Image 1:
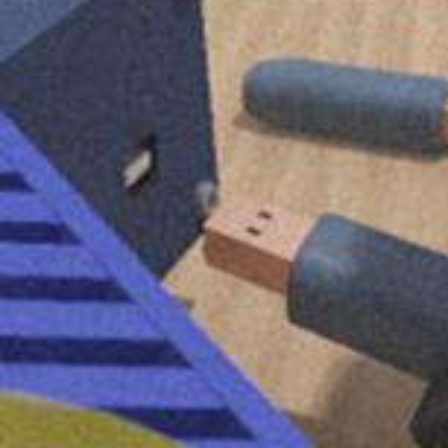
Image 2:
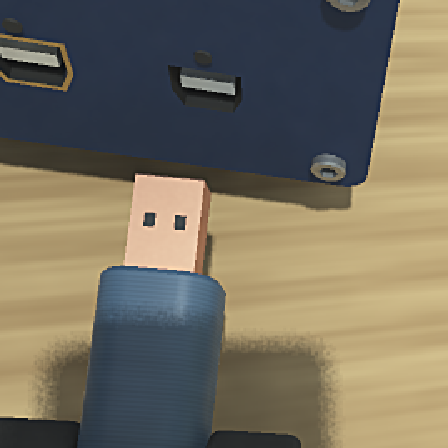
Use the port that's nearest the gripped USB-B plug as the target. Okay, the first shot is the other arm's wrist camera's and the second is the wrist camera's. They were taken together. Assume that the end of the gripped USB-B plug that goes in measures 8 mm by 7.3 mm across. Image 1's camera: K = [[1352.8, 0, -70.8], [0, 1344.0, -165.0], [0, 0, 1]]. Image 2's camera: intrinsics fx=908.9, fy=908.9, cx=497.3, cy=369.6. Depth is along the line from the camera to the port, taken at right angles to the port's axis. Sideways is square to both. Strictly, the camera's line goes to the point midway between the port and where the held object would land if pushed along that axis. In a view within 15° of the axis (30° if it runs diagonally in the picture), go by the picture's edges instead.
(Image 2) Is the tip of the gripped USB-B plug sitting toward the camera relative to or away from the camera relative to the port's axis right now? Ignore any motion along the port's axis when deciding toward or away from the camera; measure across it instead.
Away
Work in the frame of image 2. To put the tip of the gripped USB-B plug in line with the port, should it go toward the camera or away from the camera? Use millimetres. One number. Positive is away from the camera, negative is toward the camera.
-5.3
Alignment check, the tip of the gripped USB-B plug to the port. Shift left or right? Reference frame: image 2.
Right
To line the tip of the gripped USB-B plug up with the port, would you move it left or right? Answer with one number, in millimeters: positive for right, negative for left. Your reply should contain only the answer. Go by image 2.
1.6
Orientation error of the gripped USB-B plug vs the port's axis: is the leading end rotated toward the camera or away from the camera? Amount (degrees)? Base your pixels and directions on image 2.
Toward, 10.0 degrees
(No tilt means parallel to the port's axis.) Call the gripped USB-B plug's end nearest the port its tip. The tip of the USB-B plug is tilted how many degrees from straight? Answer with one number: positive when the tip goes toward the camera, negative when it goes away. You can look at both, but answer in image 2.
+10.0°
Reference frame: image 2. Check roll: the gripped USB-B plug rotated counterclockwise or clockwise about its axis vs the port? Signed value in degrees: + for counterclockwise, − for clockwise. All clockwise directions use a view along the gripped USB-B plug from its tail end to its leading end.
5.6
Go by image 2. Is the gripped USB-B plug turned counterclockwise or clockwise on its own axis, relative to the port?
Counterclockwise
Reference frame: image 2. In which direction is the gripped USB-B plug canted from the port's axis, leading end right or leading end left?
Left
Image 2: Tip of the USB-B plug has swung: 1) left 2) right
1
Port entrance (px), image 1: x=143, y=169
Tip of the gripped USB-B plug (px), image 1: x=215, y=229
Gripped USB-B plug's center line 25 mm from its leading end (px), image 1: x=413, y=307
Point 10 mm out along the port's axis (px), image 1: x=212, y=184
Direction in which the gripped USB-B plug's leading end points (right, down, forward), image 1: [-0.81, -0.21, 0.54]
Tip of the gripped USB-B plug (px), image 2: x=177, y=186
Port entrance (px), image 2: x=206, y=90
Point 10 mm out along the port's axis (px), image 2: x=195, y=160
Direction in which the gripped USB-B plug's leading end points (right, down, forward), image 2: [0.06, -0.98, 0.17]
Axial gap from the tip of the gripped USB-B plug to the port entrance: 11.1 mm
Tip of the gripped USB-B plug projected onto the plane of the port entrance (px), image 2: x=189, y=110
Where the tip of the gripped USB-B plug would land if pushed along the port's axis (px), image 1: x=137, y=211
